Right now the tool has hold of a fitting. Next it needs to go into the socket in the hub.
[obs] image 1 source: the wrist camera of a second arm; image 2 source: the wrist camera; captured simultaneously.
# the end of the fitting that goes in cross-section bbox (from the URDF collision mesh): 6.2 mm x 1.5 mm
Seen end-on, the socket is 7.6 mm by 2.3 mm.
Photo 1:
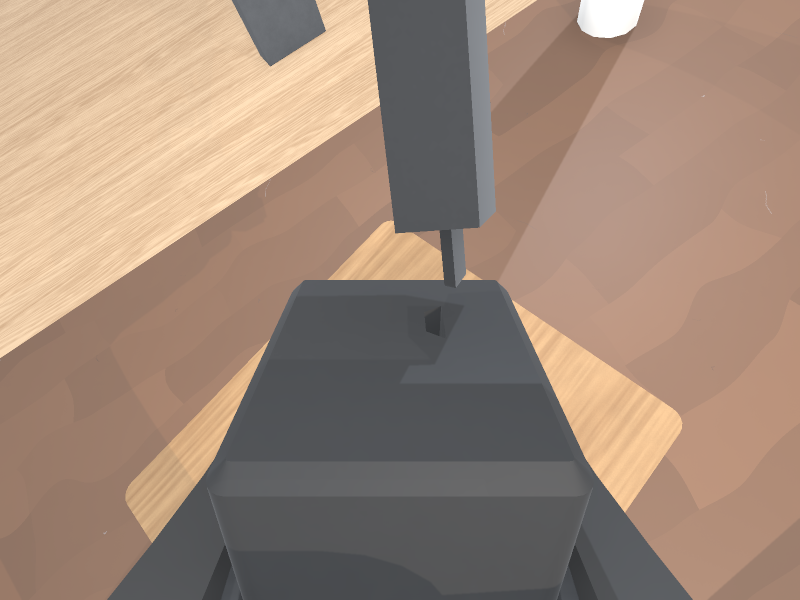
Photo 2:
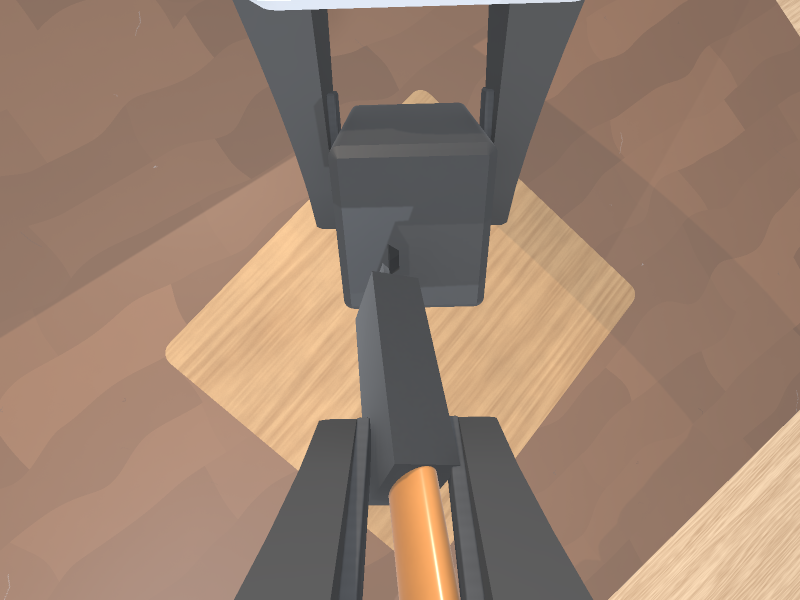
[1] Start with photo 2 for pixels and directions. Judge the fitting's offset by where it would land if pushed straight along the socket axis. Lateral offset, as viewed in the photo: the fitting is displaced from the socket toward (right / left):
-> Left
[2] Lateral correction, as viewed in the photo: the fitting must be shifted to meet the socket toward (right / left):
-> Right
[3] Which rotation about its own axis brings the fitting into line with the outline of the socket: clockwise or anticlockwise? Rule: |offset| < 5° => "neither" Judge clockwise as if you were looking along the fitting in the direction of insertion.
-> Anticlockwise
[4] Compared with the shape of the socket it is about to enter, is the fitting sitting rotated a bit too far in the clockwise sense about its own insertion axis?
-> Yes
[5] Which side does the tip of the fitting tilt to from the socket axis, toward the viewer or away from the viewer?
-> Toward
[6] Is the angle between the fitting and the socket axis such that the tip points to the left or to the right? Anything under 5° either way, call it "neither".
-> Left
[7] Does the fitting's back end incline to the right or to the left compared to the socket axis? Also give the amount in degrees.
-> 8° right
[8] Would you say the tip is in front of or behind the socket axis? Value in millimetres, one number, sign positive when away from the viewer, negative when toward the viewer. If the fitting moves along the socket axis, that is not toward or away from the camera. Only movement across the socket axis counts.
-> +0.7
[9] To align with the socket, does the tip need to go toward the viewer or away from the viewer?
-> Toward
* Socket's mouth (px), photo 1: (434,321)
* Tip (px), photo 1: (454,281)
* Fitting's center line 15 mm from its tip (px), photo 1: (443,146)
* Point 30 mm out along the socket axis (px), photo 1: (447,31)
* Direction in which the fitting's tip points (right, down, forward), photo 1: [0.12, 0.95, 0.28]
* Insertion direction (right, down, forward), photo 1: [0.00, 0.88, 0.48]
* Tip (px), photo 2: (382,274)
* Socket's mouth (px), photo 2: (393,260)
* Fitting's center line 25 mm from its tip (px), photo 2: (396,379)
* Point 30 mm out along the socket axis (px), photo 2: (391,353)
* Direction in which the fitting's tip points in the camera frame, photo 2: [-0.12, -0.70, 0.70]
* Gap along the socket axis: 5.2 mm
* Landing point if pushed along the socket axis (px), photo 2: (383,262)
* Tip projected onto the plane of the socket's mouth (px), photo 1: (452,319)
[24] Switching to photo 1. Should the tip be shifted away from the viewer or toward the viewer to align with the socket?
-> Toward
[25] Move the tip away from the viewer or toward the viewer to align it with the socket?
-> Toward
